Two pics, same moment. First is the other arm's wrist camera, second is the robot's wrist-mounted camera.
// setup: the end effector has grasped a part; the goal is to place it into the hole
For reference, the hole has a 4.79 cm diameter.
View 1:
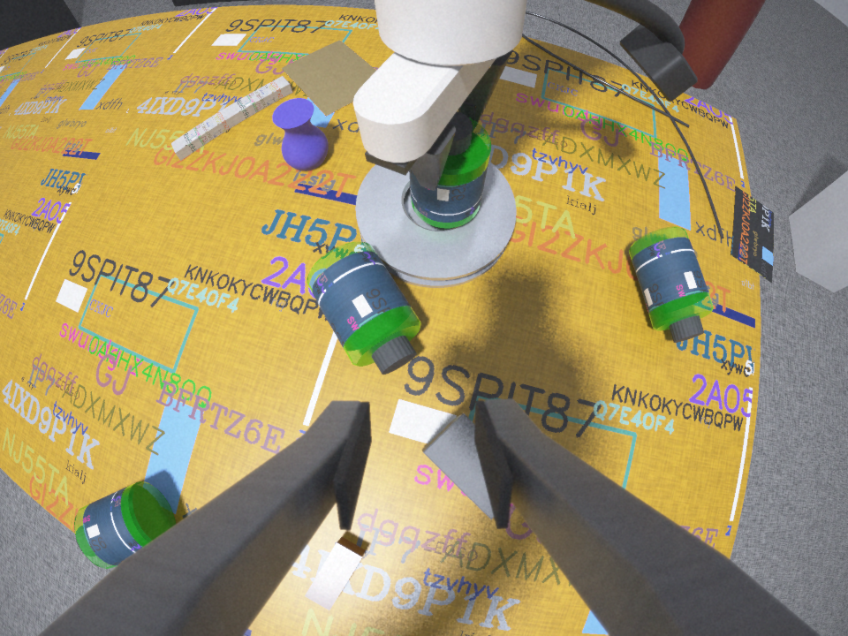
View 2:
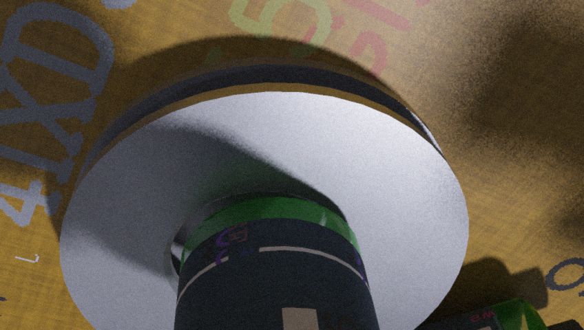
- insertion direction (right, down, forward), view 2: [-0.10, -0.59, 0.80]

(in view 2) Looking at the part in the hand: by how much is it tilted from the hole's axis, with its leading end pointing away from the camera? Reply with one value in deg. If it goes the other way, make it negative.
-1.2
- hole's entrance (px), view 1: x=438, y=199
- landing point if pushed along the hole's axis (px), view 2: x=270, y=252
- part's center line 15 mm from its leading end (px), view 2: x=274, y=304
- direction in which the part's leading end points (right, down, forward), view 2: [-0.08, -0.61, 0.79]
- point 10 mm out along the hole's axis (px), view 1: x=439, y=191
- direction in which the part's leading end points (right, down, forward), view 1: [0.01, 0.30, 0.95]
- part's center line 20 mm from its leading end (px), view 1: x=446, y=182

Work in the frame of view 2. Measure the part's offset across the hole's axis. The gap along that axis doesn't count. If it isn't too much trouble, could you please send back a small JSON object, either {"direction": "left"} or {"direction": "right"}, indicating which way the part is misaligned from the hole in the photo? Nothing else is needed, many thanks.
{"direction": "right"}

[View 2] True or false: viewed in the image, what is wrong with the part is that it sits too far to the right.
True
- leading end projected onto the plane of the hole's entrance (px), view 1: x=445, y=202
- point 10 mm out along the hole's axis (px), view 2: x=261, y=291
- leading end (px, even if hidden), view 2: x=271, y=259
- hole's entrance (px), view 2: x=259, y=263
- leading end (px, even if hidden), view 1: x=445, y=200

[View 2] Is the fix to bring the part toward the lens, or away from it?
Away from the lens, 4 mm.

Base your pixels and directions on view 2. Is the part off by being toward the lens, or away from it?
Toward the lens, 4 mm.

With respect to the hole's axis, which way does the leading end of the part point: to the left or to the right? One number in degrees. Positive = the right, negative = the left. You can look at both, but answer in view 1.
+1.4
